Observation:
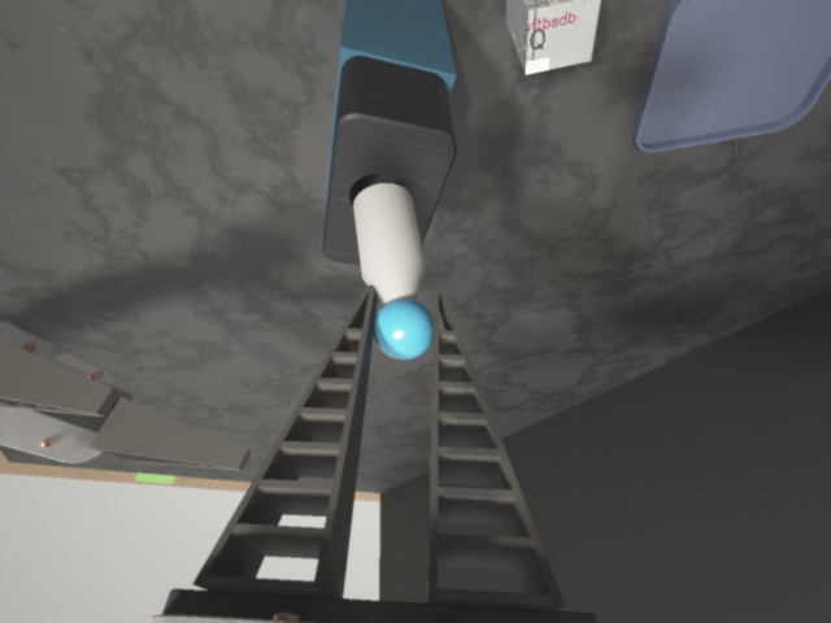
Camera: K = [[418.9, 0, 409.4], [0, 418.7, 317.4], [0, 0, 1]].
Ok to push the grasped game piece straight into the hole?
Not yet. Tilt the grasped game piece's rear end 7.4 deg left and 7.7 deg towards the camera, pivoting on its leading end. Move the grasped game piece 2.5 mm left and 6.1 mm away from the camera. Then push it straight in.
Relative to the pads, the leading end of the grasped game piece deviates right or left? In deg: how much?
left, 11.5 deg
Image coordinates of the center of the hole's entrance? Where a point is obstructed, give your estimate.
(377, 197)
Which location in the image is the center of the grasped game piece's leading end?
(382, 204)
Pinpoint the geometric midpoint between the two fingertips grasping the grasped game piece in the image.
(405, 293)
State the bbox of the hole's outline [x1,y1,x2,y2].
[349, 174, 405, 219]
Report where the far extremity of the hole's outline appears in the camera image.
(377, 219)
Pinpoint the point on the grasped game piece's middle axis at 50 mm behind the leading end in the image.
(399, 300)
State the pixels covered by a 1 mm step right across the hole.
2.1
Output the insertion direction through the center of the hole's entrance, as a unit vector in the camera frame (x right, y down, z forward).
[-0.04, -0.83, 0.56]
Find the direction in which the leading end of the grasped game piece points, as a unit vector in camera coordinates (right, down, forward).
[-0.16, -0.89, 0.43]
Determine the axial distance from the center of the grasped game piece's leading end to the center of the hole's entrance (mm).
11.5 mm
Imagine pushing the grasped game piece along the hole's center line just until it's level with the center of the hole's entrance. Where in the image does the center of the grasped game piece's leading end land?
(382, 187)
